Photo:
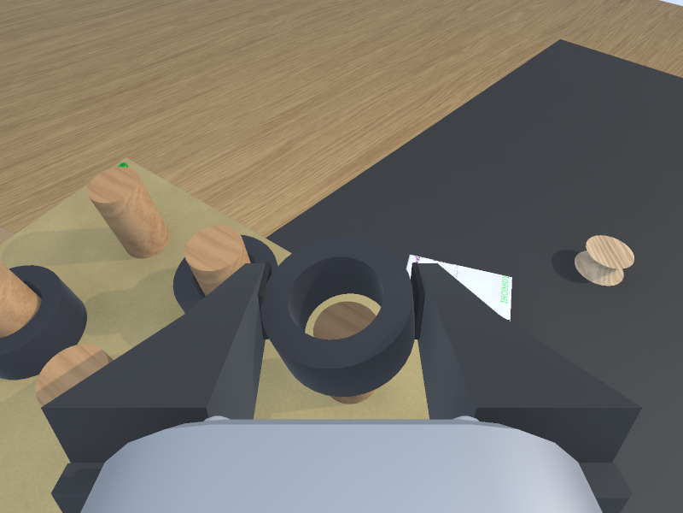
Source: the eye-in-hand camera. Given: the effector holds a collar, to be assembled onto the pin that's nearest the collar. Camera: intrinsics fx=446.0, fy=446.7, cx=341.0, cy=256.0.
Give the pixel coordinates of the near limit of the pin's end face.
(349, 362)
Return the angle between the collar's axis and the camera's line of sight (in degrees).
29
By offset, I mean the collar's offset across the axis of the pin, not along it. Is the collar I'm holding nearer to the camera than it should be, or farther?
It's nearer than it should be.
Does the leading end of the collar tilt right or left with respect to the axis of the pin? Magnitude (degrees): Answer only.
7° right
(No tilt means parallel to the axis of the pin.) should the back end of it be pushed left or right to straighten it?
right
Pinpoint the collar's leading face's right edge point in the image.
(414, 321)
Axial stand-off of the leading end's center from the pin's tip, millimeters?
4 mm
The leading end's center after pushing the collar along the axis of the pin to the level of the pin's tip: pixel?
(346, 336)
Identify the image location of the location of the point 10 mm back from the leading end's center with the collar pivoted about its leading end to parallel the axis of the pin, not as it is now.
(345, 311)
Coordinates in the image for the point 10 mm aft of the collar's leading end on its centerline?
(340, 311)
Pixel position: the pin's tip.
(346, 330)
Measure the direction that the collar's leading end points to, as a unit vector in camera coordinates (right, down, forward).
[0.16, 0.60, 0.79]
